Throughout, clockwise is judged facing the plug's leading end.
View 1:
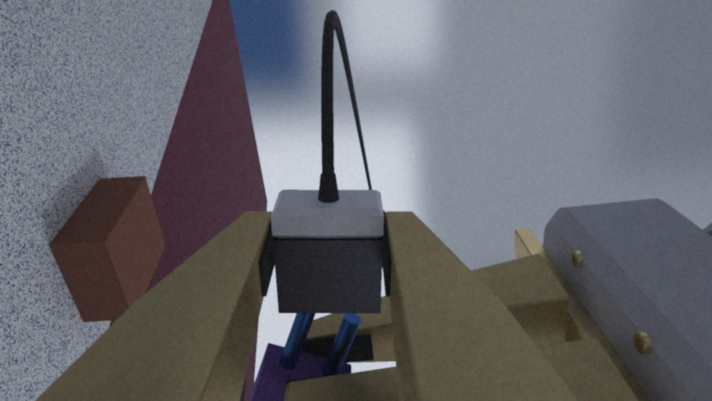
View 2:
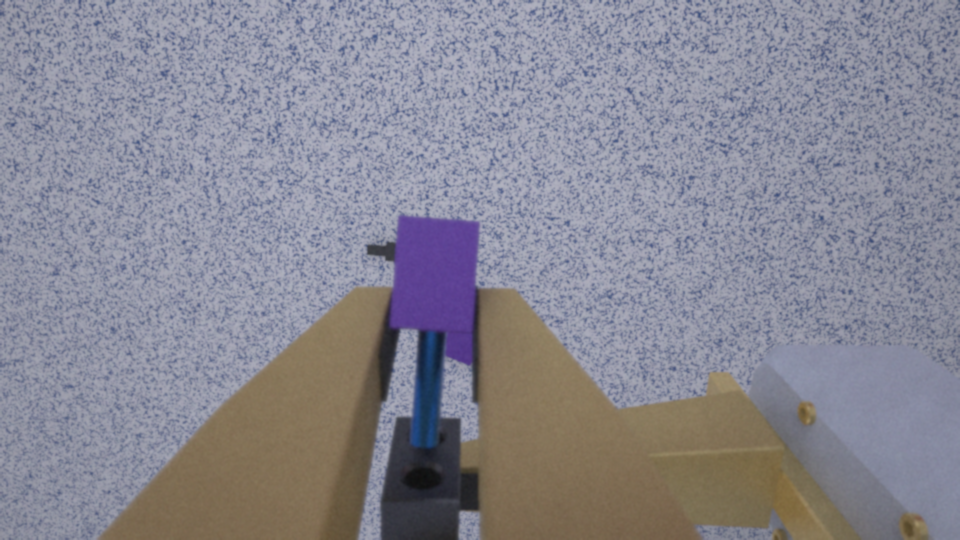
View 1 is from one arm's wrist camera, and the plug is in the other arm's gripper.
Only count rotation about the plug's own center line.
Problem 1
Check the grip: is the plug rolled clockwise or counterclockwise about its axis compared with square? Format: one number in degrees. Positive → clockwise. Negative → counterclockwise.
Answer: +1
